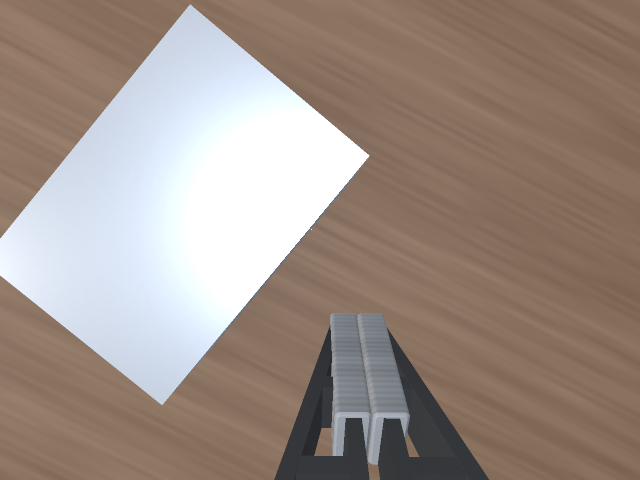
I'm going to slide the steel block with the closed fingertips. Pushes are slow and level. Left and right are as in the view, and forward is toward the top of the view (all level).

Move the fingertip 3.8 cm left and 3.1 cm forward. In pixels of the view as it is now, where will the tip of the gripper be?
[198, 207]

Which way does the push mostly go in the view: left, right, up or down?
left

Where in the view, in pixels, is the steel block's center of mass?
[214, 213]

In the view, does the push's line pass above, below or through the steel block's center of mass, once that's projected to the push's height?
Through it

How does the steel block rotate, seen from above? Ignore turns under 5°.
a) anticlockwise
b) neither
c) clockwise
b

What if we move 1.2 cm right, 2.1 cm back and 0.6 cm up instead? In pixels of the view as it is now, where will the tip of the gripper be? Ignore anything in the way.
[411, 433]
